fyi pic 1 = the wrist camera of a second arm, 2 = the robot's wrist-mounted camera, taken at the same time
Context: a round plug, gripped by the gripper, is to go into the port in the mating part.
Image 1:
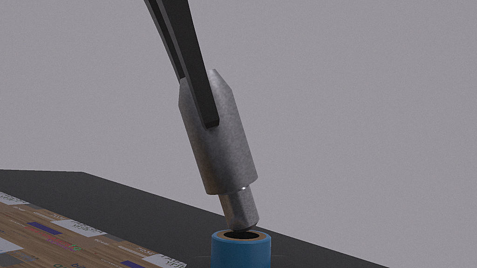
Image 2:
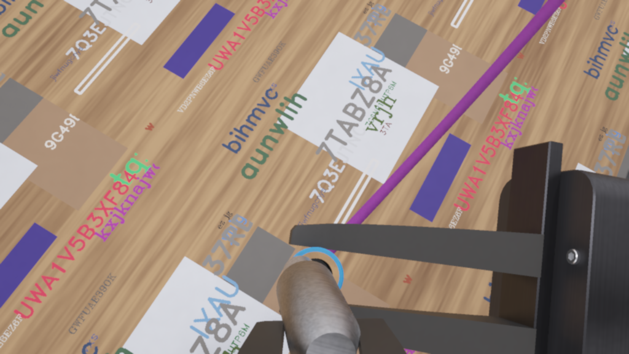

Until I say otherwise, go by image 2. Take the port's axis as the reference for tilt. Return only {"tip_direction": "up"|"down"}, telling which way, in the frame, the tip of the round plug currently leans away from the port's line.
{"tip_direction": "up"}
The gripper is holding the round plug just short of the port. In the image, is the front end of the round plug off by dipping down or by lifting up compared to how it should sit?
up
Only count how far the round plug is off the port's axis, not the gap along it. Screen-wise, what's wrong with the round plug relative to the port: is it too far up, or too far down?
It's too far up on the screen.
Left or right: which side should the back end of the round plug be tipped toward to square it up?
Left
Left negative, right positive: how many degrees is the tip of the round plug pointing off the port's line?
-7°
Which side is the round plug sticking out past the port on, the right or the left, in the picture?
left
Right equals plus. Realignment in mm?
5.0 mm
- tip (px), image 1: (245, 227)
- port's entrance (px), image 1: (241, 235)
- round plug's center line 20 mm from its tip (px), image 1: (226, 165)
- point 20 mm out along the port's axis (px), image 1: (243, 166)
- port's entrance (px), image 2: (315, 275)
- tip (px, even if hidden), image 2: (299, 269)
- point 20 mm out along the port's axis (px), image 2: (319, 279)
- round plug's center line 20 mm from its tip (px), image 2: (309, 298)
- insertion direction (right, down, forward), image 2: [-0.05, 0.15, 0.99]
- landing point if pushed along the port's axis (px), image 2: (298, 269)
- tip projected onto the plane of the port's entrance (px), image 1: (245, 231)
